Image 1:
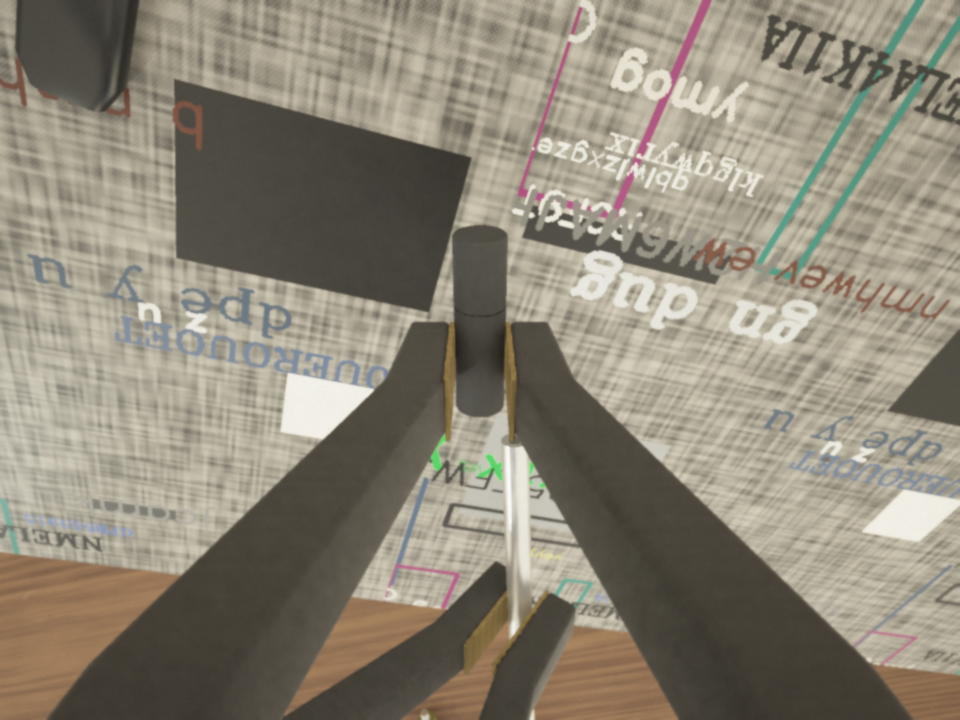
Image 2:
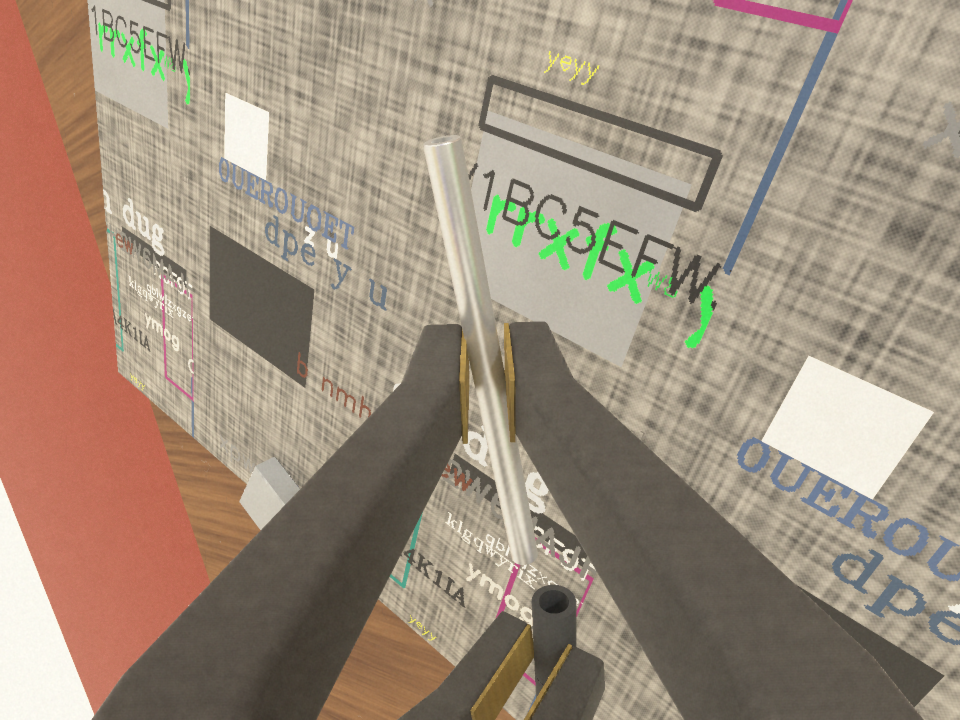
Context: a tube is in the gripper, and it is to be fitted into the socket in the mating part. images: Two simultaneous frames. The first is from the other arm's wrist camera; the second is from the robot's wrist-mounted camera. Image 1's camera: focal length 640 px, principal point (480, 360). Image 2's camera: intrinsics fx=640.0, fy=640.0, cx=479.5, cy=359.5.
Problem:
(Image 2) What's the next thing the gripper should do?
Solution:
Tilt the tube's back end 5.8° right and 4.2° farther from the camera, pivoting on its tip. Move the tube 6.4 mm right and 4.5 mm closer to the camera. Then slide it straight in.
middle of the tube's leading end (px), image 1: (514, 440)
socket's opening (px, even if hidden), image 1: (479, 403)
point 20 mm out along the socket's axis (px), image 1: (480, 474)
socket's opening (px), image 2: (553, 601)
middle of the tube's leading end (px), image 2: (524, 554)
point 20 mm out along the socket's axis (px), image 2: (552, 536)
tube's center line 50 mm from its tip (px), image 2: (488, 376)
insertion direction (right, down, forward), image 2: [0.07, 0.89, 0.45]
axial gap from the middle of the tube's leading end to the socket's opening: 10.4 mm
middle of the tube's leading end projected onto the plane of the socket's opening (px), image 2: (526, 587)
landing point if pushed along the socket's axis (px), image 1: (516, 402)
